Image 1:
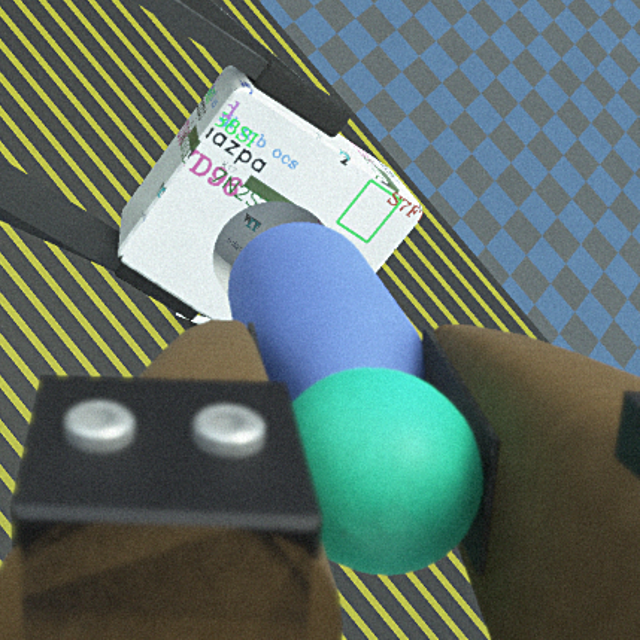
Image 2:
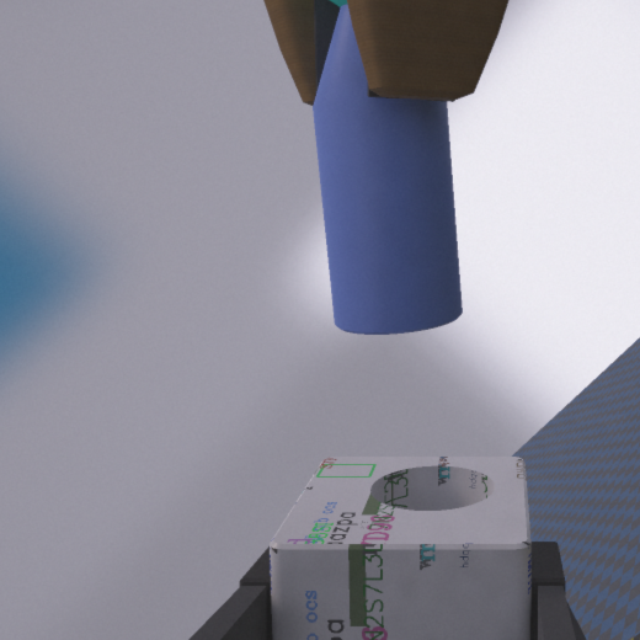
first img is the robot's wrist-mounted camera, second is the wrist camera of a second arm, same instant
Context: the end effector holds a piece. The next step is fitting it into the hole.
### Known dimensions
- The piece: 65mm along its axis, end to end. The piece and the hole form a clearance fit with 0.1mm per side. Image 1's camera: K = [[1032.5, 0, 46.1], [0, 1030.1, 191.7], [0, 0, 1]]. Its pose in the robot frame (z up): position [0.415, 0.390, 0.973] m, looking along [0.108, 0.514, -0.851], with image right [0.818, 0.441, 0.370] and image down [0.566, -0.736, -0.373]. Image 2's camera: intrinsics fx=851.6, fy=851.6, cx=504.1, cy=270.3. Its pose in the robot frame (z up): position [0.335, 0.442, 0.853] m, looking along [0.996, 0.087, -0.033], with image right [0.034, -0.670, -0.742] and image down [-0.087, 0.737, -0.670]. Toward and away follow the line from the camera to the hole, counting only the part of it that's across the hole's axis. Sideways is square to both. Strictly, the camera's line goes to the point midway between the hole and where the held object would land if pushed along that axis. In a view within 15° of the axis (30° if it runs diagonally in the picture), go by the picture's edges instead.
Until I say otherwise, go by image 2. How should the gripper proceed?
Tilt the piece's back end 4° to the right and 3° further from the camera, pivoting on its leading end. Move the piece 5.1 mm to the right and 2.4 mm further from the camera. Then slide it straight in.
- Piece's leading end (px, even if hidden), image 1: (298, 289)
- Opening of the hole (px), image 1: (273, 258)
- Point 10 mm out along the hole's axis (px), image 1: (280, 279)
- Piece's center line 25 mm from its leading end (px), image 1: (324, 350)
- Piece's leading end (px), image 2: (399, 319)
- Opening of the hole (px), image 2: (433, 486)
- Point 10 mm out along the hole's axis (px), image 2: (432, 427)
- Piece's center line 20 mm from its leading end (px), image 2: (388, 193)
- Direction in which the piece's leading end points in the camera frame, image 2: [0.06, 0.98, 0.17]
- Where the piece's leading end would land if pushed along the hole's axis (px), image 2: (401, 493)
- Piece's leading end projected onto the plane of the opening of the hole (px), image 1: (276, 227)

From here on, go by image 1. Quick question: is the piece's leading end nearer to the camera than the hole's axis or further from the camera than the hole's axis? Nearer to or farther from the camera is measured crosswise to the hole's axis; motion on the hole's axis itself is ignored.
Nearer

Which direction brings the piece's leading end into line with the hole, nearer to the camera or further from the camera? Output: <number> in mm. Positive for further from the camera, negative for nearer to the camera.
+5.2
